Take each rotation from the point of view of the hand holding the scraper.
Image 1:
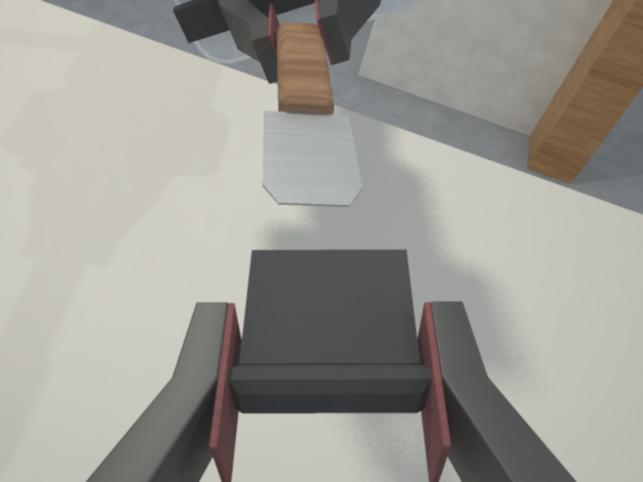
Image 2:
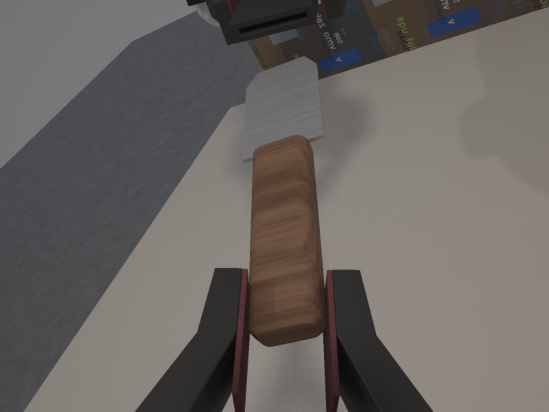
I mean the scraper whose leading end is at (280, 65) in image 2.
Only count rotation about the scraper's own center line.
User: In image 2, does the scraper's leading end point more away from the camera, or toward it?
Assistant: Away

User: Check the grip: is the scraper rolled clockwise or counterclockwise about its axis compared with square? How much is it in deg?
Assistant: 22° counterclockwise
